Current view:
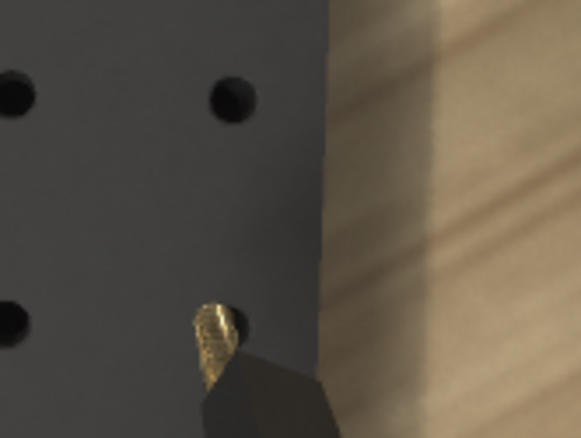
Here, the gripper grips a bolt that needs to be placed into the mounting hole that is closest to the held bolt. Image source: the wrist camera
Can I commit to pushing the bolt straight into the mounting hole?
No. Swing the bolt's back end 29° toward the top of the picture, pivoting on its leading end. Move the bolt 2.4 mm to the right and 1.8 mm toward the bottom of the picture. Then push it straight in.
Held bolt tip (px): [213, 318]
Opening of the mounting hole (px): [227, 329]
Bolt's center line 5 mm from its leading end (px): [219, 355]
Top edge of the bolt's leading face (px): [214, 302]
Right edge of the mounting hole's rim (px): [250, 329]
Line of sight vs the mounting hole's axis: 9°
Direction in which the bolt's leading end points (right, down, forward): [-0.01, -0.53, 0.85]

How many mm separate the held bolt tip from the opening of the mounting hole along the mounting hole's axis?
Hard to tell when looking along the axis: about 6 to 20 mm. A side view would help.
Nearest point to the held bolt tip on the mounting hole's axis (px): [244, 341]
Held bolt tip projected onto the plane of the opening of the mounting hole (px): [198, 307]
